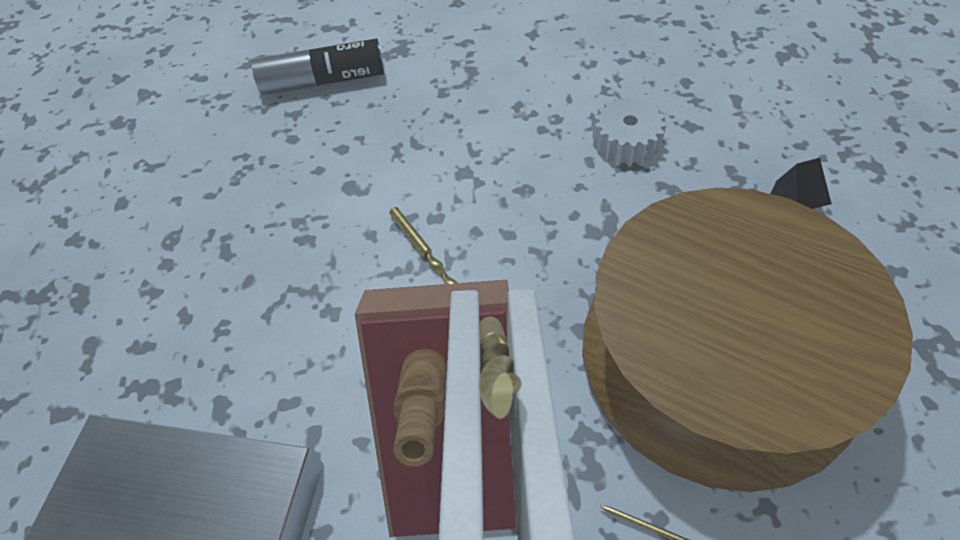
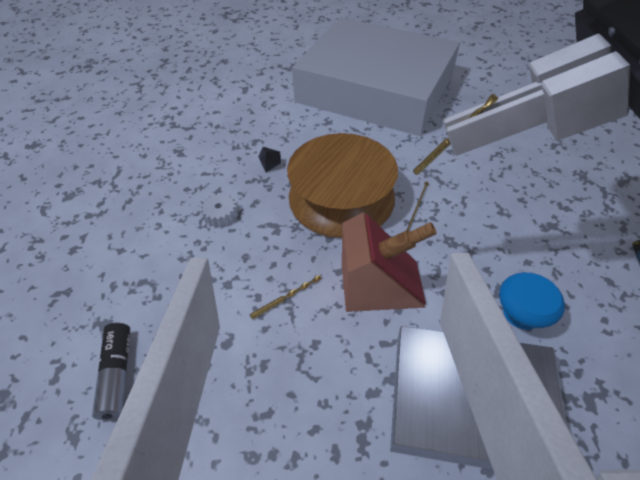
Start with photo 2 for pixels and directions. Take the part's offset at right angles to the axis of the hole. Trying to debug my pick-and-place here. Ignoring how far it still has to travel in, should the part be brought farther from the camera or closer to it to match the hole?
Farther

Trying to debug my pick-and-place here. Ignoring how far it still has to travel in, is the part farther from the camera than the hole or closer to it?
Closer

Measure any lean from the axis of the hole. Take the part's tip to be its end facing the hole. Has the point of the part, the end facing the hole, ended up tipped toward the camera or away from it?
Away from it

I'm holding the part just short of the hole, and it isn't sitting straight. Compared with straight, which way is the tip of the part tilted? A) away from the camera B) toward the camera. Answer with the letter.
A

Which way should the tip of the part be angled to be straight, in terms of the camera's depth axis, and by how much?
Toward the camera, 13.6°

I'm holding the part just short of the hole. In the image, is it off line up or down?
up

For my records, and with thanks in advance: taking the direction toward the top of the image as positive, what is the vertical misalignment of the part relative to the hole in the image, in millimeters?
+38 mm

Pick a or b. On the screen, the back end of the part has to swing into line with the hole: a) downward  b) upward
a

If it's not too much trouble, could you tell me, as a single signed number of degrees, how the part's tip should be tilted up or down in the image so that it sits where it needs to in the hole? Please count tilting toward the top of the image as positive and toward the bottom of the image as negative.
+13.7°

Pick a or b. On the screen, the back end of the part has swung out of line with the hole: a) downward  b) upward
b
